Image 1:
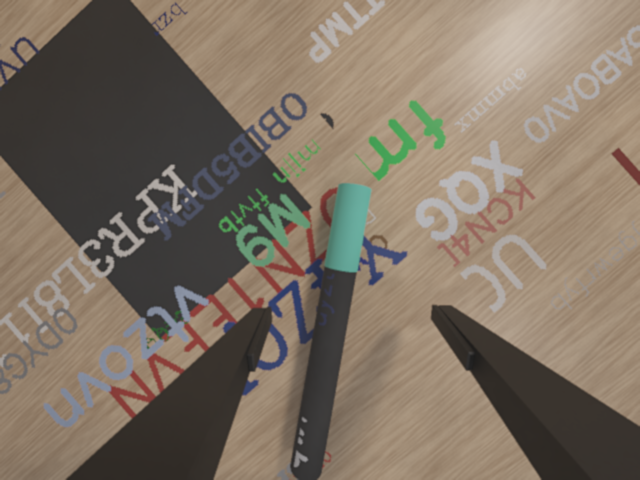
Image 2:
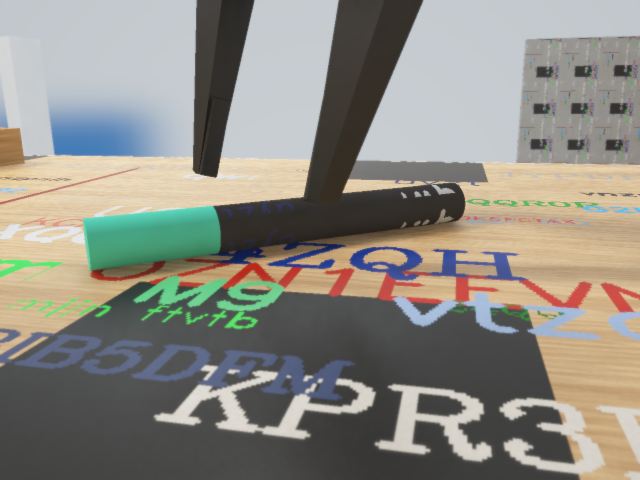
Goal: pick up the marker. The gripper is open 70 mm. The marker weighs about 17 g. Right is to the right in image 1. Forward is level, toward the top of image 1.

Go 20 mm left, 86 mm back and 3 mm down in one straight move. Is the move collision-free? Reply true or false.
true
